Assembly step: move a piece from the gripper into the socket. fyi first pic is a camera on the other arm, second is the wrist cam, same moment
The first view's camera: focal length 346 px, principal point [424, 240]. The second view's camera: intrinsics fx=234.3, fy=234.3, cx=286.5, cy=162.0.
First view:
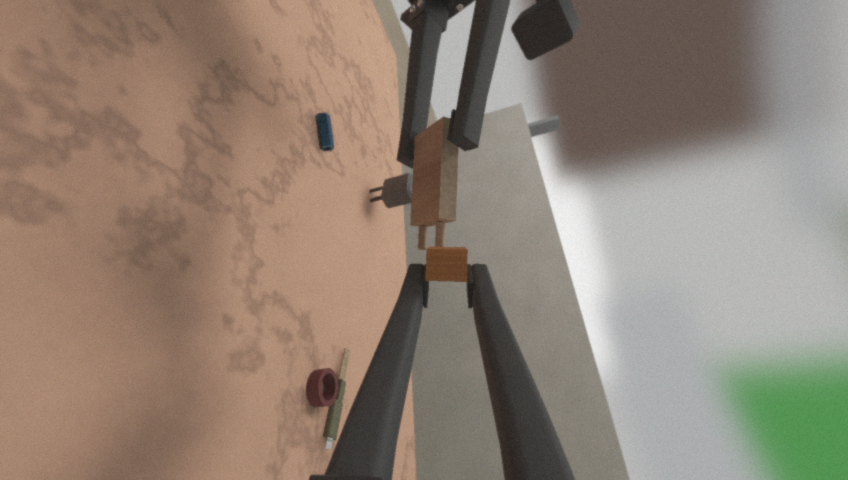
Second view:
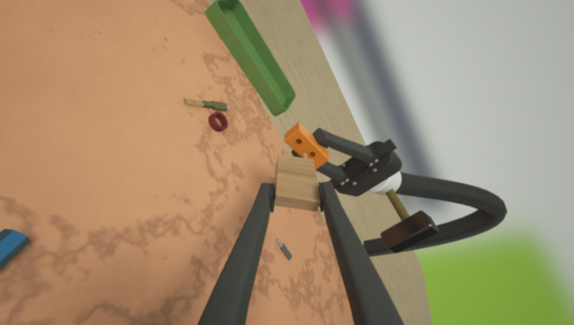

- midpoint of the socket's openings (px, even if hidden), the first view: [449, 251]
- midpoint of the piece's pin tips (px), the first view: [430, 248]
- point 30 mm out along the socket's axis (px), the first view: [450, 196]
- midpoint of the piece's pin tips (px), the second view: [294, 153]
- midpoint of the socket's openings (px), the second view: [305, 148]
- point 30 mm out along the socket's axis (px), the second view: [307, 166]
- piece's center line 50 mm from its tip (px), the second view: [296, 186]
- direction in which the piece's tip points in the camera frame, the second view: [0.00, -0.55, 0.83]
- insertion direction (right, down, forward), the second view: [0.01, -0.56, 0.83]
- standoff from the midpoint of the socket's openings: 1.5 mm
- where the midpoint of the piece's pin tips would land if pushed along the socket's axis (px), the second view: [294, 152]
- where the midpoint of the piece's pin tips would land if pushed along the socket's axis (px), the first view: [430, 251]
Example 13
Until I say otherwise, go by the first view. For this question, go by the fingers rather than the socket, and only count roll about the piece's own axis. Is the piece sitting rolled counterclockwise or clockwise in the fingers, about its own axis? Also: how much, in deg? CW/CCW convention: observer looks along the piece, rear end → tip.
clockwise, 13°
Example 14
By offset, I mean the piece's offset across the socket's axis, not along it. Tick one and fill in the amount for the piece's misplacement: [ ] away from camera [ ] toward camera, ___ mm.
Away from camera, 4.3 mm
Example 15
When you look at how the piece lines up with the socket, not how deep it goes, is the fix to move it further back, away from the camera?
No
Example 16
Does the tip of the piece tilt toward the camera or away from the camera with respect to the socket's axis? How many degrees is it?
0°
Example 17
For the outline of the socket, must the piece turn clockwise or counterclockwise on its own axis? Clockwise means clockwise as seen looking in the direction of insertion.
clockwise
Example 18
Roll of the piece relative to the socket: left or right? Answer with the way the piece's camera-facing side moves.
right
